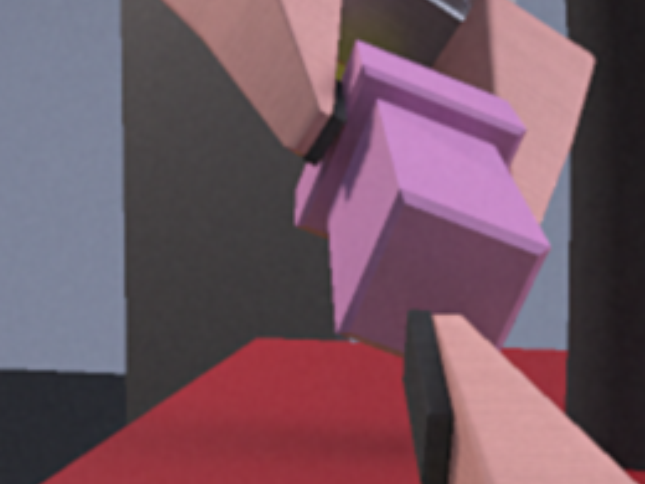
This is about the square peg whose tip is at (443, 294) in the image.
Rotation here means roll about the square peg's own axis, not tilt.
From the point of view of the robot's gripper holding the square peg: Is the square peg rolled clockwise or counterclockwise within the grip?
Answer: clockwise
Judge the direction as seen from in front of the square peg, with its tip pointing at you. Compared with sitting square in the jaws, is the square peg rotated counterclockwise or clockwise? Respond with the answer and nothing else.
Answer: counterclockwise
